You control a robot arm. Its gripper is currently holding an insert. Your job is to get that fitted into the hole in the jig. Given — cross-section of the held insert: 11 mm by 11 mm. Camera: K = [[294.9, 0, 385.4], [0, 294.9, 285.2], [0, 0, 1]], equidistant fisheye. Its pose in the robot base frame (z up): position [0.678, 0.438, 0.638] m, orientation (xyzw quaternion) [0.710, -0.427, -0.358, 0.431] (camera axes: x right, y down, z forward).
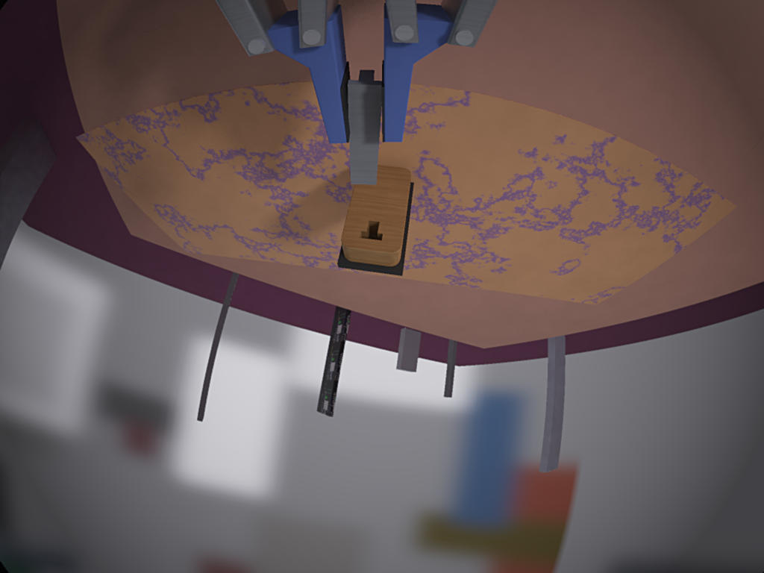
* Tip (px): (364, 175)
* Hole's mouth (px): (372, 229)
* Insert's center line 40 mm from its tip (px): (365, 100)
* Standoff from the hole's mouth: 44.6 mm
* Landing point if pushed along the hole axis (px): (367, 229)

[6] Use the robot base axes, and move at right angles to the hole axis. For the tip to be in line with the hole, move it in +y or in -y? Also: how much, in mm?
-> -y, 2.7 mm

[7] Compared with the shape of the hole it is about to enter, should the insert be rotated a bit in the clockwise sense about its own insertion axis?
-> Yes

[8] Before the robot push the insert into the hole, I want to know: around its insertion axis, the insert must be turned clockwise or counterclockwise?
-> Clockwise

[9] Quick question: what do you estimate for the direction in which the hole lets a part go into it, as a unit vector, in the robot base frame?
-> [-0.93, -0.36, 0.00]

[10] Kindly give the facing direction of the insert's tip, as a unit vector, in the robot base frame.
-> [-0.95, -0.32, -0.01]

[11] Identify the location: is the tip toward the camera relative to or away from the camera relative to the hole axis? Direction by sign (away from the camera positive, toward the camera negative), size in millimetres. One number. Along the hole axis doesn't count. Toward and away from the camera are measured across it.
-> 0.7

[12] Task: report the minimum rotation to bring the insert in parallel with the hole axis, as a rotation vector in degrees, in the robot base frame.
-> [0, 0, 3]
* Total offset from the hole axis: 2.9 mm
